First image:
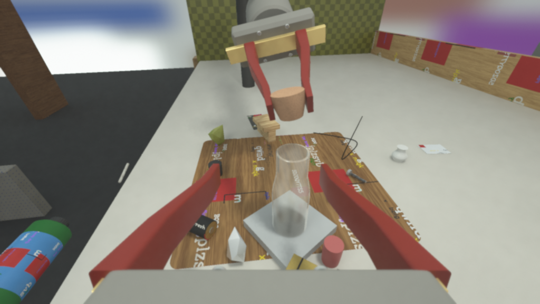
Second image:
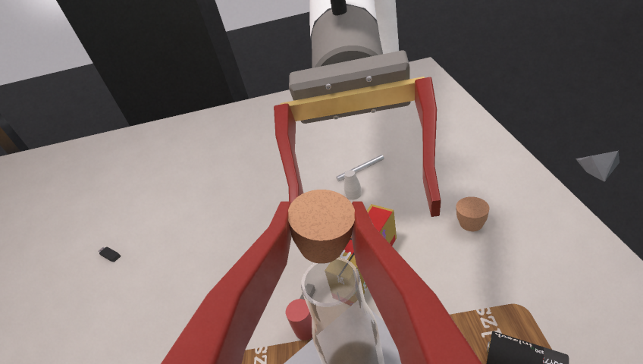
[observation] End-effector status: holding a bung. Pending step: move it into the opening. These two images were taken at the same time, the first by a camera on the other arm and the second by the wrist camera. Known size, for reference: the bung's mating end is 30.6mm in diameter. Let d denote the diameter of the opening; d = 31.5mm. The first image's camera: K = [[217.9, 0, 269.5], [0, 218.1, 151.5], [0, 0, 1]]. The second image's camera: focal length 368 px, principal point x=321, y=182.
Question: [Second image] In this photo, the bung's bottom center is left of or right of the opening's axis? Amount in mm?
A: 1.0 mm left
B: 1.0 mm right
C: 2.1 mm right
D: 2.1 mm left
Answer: B
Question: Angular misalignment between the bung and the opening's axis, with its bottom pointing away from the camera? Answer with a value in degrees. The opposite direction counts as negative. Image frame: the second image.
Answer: +8
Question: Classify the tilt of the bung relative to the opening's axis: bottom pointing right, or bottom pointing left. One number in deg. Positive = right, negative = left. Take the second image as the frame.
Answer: -10
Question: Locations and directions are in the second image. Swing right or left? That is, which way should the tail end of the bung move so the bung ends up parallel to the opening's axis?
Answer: left
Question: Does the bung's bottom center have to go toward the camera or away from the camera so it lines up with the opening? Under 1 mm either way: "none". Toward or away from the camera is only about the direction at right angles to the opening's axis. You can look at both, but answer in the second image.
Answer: away
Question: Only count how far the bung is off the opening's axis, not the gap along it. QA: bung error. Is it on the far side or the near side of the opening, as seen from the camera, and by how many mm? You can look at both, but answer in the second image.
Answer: Near side, 6.3 mm
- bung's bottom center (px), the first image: x=291, y=116
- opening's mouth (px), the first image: x=292, y=152
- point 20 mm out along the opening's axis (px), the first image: x=293, y=135
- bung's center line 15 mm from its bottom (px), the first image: x=288, y=101
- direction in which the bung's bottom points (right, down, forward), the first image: [0.21, 0.86, 0.47]
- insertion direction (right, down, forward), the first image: [0.02, 0.83, 0.56]
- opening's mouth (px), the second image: x=330, y=280
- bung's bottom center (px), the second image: x=321, y=244
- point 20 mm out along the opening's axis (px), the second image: x=323, y=258
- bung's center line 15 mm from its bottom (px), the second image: x=321, y=226
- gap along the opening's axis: 38.1 mm
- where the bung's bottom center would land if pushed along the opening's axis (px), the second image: x=333, y=288
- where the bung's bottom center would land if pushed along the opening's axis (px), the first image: x=290, y=149
